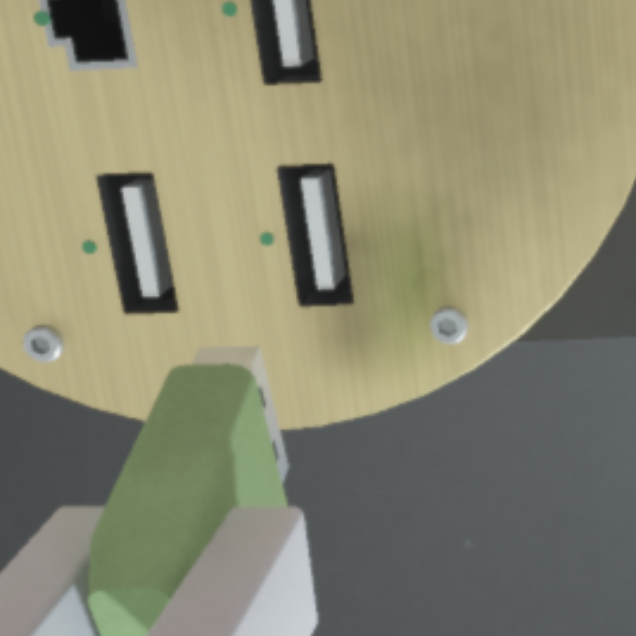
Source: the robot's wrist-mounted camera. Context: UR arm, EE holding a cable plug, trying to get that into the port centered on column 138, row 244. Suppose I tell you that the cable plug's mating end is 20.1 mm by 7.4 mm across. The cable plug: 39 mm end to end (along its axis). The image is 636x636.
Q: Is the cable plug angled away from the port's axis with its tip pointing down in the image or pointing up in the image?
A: up

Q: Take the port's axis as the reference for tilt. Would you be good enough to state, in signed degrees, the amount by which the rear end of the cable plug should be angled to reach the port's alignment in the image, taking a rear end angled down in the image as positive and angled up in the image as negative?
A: -16°

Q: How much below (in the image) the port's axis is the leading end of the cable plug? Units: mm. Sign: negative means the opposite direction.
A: 15

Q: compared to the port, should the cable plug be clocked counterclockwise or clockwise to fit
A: counterclockwise

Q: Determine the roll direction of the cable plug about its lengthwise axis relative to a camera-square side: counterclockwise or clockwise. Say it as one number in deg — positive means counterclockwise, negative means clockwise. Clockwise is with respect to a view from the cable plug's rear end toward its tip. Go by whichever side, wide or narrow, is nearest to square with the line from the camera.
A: 26

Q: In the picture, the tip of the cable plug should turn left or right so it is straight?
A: right

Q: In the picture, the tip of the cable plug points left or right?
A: left

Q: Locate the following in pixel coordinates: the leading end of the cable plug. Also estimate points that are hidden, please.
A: (245, 407)

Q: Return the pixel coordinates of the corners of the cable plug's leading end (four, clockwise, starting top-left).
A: (198, 346), (260, 344), (289, 465), (231, 467)

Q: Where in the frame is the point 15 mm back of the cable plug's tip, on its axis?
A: (213, 490)

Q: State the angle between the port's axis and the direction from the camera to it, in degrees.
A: 29

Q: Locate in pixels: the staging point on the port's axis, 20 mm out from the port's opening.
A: (70, 290)

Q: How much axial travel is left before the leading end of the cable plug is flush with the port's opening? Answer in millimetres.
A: 23 mm

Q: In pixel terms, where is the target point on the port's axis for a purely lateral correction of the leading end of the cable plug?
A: (59, 298)

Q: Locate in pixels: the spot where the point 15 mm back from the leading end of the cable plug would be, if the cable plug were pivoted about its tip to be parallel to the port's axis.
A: (200, 460)

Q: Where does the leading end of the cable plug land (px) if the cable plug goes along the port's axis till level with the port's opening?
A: (300, 342)
